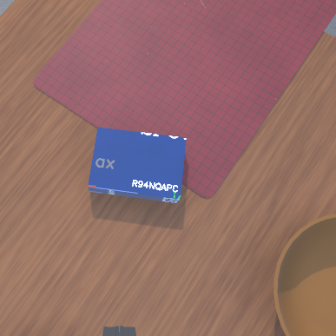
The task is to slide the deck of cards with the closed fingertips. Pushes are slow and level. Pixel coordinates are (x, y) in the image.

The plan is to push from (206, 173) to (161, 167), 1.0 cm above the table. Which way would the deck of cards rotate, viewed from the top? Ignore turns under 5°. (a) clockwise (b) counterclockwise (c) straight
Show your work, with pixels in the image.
In the image, it goes mostly left.
The center of mass is at (137, 165).
The push's line passes through the center of mass.
Pushing left, through the center of mass, slides it with almost no turn.
Answer: c
